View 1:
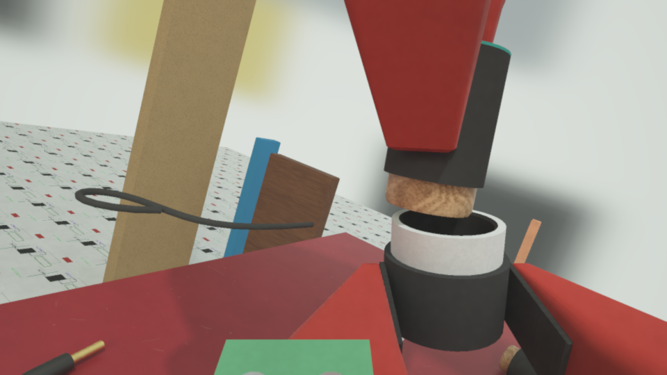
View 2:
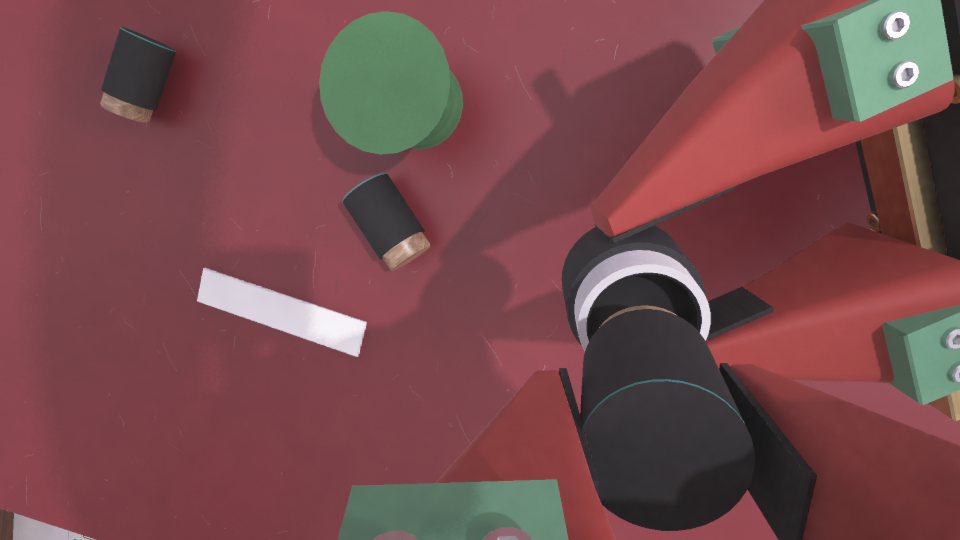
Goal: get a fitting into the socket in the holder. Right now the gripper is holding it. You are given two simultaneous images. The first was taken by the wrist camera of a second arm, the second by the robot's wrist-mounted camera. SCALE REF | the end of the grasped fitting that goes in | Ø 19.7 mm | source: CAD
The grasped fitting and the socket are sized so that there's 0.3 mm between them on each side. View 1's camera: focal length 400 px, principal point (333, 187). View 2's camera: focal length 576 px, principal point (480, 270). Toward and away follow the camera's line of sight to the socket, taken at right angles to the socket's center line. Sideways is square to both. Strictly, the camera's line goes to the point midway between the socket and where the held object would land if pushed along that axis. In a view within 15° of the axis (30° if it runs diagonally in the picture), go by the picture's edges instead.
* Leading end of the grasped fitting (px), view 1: (426, 207)
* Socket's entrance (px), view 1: (446, 220)
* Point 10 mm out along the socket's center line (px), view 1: (449, 176)
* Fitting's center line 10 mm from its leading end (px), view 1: (434, 164)
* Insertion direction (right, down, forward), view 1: [0.00, 0.98, 0.21]
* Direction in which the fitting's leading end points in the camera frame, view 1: [-0.15, 0.98, 0.14]
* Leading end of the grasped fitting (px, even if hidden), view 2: (643, 353)
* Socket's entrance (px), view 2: (643, 325)
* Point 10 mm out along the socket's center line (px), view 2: (655, 351)
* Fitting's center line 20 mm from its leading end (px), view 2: (653, 403)
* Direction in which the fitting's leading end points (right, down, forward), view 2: [0.19, -0.26, 0.95]
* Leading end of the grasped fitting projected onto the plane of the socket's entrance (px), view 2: (640, 346)
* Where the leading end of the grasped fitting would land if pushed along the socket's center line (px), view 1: (426, 217)
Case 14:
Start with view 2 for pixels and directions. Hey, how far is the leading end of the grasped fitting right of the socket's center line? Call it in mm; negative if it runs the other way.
-2
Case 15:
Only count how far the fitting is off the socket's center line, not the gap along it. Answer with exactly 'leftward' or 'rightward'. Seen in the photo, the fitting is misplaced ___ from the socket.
leftward
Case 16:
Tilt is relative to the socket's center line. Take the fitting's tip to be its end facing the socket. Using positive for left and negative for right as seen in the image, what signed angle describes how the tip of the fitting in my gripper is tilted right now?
-4.1°
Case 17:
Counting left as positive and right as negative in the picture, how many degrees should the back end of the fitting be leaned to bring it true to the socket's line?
-4.1°
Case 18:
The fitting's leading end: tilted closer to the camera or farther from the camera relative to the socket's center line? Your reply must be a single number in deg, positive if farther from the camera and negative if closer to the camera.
8.7
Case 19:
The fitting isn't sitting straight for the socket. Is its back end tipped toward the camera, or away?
Toward
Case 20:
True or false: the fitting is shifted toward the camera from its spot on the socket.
False
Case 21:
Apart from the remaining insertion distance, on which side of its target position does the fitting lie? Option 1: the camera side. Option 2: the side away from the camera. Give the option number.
2
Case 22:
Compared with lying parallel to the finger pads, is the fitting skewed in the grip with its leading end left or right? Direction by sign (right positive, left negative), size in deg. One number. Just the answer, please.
11.5
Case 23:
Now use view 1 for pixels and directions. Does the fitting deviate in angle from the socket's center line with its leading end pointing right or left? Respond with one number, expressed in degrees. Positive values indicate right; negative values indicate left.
-7.2
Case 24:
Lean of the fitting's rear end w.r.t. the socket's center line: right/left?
Right
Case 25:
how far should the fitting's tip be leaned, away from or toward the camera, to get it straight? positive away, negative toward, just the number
+6.4°
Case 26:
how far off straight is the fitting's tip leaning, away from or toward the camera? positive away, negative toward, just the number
-6.4°
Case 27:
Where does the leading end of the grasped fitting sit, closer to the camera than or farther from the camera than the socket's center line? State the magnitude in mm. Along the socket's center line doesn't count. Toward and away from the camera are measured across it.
1 mm farther
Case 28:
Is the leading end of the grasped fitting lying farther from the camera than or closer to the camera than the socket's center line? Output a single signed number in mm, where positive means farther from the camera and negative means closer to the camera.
1
